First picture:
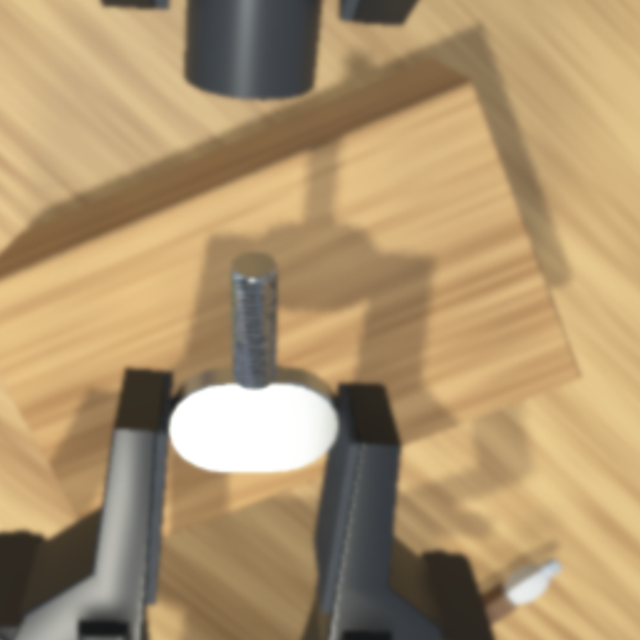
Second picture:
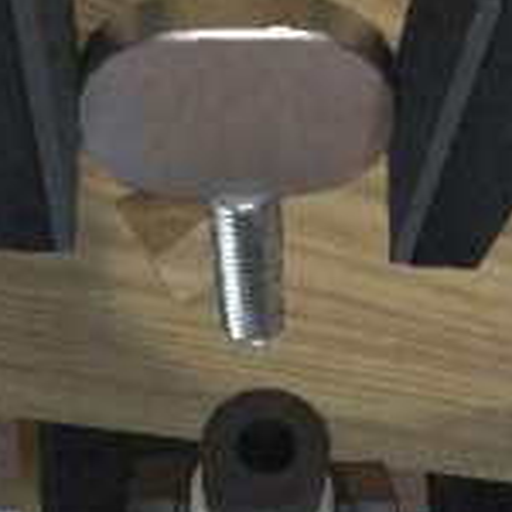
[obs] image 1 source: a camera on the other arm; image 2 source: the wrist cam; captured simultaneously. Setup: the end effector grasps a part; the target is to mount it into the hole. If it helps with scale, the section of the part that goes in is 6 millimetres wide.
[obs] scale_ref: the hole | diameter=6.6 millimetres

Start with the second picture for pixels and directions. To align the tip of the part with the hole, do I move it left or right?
right
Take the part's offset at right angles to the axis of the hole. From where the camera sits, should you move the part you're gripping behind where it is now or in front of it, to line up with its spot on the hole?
In front
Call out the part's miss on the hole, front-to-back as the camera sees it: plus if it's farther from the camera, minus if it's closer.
+2.1 mm
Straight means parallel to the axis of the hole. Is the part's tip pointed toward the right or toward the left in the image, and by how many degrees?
Toward the right, 4°
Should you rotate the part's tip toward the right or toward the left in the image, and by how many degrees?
Toward the left, 4°
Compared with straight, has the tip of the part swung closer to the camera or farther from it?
closer
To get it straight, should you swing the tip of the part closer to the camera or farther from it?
farther
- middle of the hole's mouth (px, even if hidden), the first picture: (249, 79)
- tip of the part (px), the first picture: (254, 264)
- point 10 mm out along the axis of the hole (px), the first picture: (244, 164)
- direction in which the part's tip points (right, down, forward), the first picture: [0.02, -0.83, -0.55]
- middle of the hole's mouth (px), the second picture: (266, 447)
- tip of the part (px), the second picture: (252, 319)
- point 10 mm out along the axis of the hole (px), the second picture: (269, 407)
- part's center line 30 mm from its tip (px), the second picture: (234, 63)
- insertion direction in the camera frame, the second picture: [-0.04, 0.30, 0.95]
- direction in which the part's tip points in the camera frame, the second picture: [0.02, 0.40, 0.91]
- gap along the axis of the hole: 24.0 mm
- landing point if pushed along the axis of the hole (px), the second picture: (247, 427)
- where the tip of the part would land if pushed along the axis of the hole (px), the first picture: (267, 74)
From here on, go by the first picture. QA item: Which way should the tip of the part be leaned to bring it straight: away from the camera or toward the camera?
The tip should be leaned 7° away from the camera.
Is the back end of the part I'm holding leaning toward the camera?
No.
